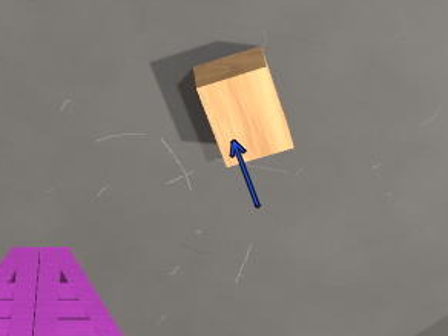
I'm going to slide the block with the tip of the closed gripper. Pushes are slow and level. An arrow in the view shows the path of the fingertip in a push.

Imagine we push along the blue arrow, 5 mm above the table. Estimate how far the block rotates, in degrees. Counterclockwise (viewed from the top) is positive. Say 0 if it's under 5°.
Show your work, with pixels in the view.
The push goes from (257, 205) to (233, 141).
In the view, it goes mostly up.
The center of mass is at (243, 107).
The push's line passes left of the center of mass.
Pushing up, left of the center of mass, turns it clockwise.
Answer: -13
